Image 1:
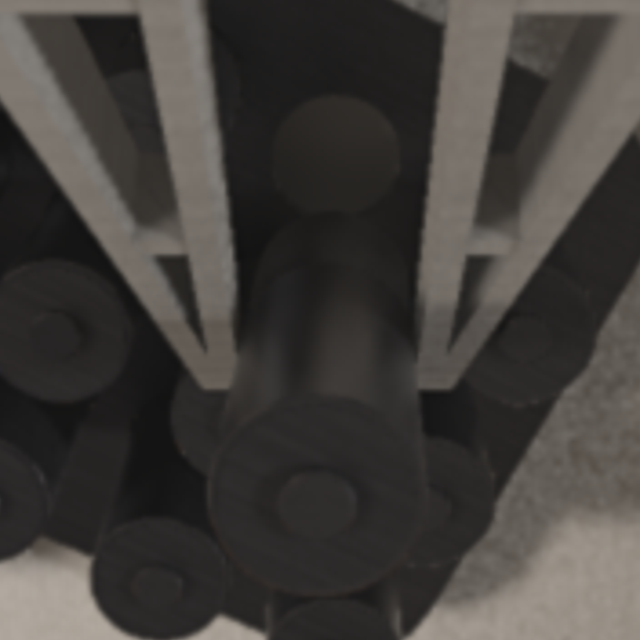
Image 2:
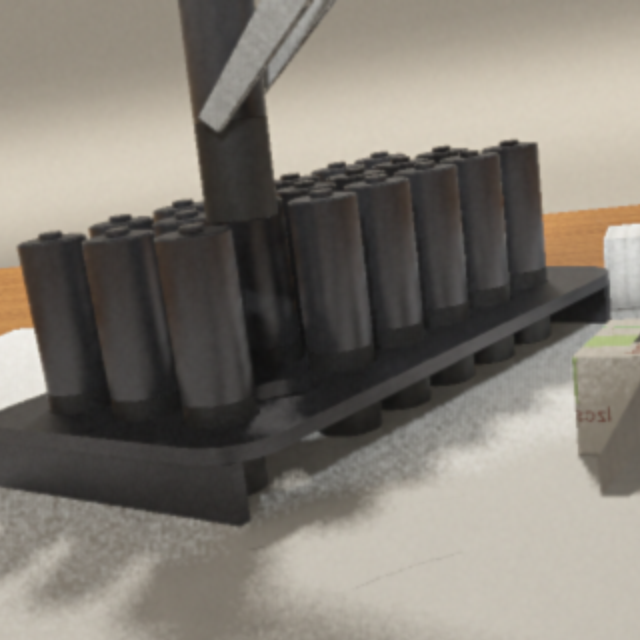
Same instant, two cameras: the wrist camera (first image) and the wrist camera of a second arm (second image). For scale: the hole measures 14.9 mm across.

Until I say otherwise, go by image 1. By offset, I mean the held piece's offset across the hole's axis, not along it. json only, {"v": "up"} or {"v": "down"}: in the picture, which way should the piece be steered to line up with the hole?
{"v": "up"}
